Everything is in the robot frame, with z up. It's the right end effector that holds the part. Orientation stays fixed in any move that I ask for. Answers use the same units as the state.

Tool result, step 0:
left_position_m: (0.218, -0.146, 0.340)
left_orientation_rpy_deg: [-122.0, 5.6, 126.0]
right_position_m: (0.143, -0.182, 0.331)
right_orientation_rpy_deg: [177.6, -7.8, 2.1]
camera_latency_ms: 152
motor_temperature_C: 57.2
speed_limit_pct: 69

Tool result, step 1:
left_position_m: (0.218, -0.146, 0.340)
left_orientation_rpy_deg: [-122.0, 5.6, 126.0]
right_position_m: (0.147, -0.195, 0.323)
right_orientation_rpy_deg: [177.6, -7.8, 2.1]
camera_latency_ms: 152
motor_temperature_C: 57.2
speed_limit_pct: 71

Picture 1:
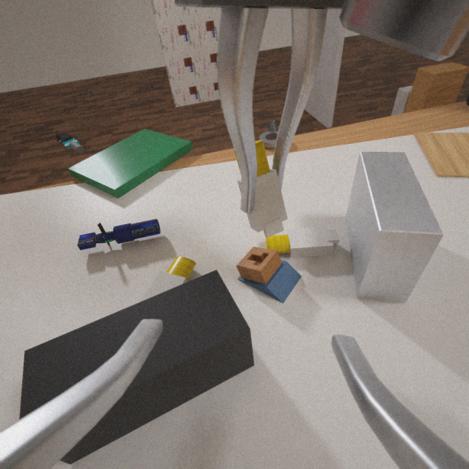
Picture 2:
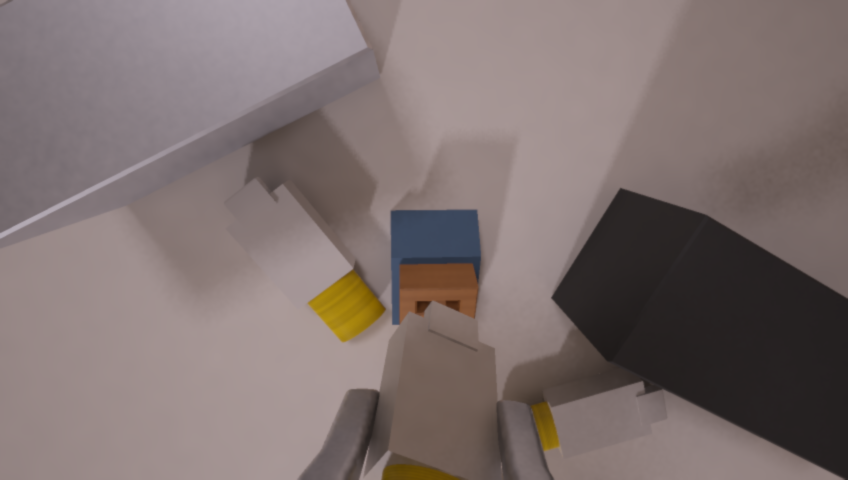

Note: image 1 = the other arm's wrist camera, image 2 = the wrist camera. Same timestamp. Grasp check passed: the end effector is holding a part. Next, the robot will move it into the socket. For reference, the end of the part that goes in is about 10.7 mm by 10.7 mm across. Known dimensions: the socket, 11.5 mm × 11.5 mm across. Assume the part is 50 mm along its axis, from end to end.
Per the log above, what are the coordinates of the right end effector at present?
(0.147, -0.195, 0.323)
